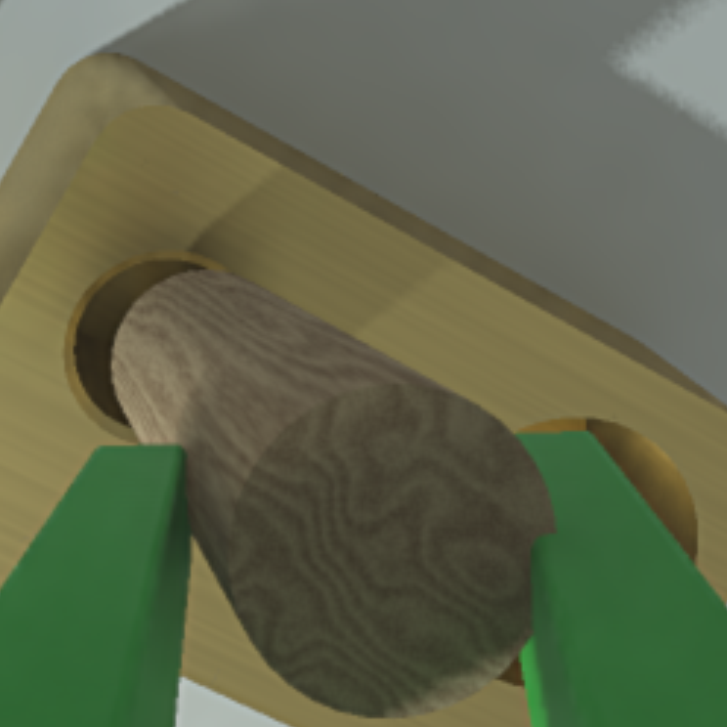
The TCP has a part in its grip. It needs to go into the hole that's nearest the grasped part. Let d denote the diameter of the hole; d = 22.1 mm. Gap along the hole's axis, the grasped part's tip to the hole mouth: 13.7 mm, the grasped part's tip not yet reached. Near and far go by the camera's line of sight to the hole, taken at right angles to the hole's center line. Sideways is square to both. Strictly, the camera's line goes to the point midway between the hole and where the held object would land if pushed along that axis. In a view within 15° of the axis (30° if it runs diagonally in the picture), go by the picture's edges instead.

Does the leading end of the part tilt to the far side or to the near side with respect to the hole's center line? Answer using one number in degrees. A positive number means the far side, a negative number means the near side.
10

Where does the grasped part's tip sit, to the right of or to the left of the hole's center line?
right

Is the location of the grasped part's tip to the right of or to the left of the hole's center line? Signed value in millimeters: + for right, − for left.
3.3

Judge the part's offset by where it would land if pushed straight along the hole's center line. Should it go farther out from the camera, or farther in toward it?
Farther out from the camera, 0.6 mm.
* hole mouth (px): (165, 349)
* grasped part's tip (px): (205, 363)
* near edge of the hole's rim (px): (122, 274)
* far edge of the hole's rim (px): (207, 423)
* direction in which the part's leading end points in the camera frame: [-0.17, -0.02, 0.99]
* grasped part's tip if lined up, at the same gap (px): (183, 382)
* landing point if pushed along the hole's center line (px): (186, 331)
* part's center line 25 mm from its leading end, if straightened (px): (246, 432)
